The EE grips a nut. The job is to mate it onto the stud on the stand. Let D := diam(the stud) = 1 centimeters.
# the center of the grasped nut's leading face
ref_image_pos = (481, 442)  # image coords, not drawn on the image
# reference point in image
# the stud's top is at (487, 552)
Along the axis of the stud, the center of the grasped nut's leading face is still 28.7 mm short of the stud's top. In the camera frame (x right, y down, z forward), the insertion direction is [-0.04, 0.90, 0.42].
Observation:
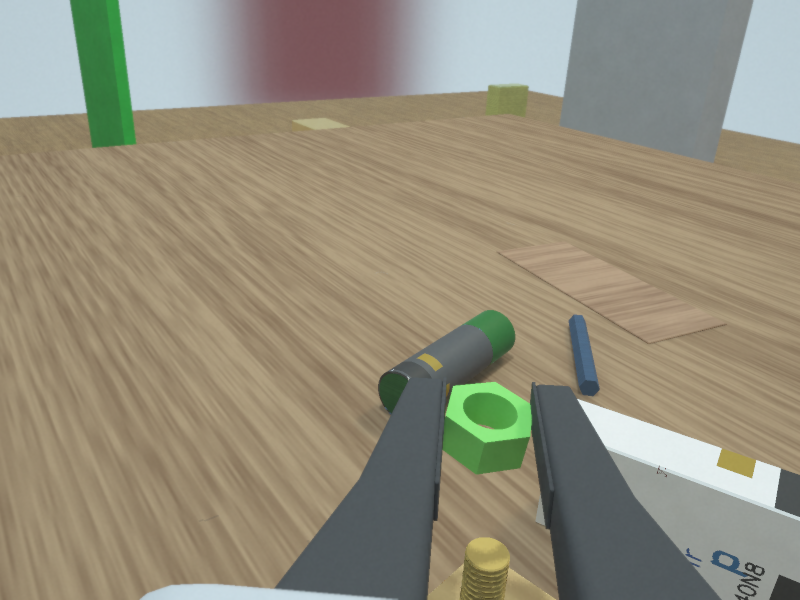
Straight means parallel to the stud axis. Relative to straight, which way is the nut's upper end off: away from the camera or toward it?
Its upper end is off toward the camera.
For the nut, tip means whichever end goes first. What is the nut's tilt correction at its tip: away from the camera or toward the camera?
The tip needs 5.4° toward the camera.
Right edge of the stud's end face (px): (510, 557)
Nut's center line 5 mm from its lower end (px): (486, 423)
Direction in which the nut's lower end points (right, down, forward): [-0.13, 0.84, 0.52]
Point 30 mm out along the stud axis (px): (503, 440)
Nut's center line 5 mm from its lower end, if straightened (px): (484, 421)
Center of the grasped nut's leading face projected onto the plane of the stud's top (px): (469, 550)
